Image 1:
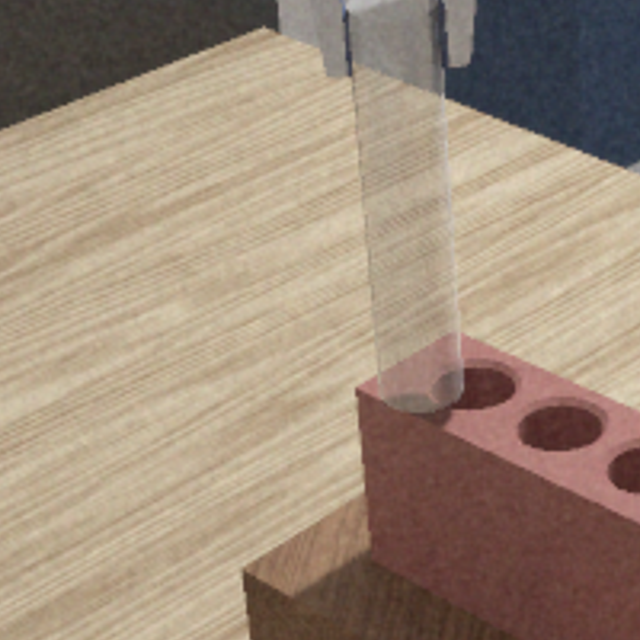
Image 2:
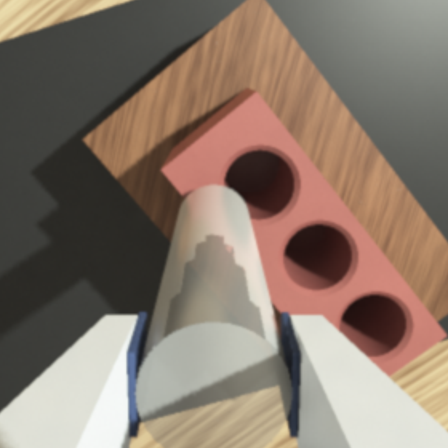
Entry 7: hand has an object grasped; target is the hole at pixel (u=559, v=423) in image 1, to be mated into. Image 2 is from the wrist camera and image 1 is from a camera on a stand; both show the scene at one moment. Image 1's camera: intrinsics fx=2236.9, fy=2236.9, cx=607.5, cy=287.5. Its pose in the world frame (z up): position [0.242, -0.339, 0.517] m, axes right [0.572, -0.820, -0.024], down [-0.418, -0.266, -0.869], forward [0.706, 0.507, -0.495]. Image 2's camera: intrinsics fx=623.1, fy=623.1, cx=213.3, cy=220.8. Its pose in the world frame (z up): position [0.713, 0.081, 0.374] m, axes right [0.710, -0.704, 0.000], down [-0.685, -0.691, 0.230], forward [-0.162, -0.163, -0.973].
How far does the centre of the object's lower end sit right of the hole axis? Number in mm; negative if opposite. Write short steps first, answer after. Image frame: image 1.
Leading end at (421, 392), hole at (559, 423)
Gap along the axis ≈ 6.1 mm
Pushed straight in, it lands at (422, 409)
Its miss has a component of 135.5 px left
Scale that way ≈ 3.3 px/mm
Offset = 135.5 / 3.3 = 41.1 mm
Final answer: -41.1
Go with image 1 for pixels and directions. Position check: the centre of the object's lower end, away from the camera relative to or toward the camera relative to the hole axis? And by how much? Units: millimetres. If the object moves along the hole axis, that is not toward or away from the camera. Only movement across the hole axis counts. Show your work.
Image 1: leading end at (421, 392), hole at (559, 423)
Image 2: leading end at (213, 219), hole at (318, 259)
Let g be the gap along the axis, d the offset away from image 1's camera, and s the offset to the right in image 1
s ≈ -41.1 mm
In image 1 it looks 11.3 mm out along the axis: 0.84 g + 0.55 d + 0.02 s = 11.3
In image 2 it looks -30.6 mm out along the axis: 0.33 g - 0.76 d + 0.56 s = -30.6
Solving: g = 6.1 mm, d = 12.6 mm
Final answer: away, 12.6 mm
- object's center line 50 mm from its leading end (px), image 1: (410, 248)
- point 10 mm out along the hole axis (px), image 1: (558, 395)
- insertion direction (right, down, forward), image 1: [0.02, 0.87, 0.49]
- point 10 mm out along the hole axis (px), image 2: (322, 267)
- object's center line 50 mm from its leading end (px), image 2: (213, 259)
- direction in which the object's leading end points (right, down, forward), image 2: [0.00, -0.23, 0.97]
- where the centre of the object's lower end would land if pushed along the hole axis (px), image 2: (213, 215)
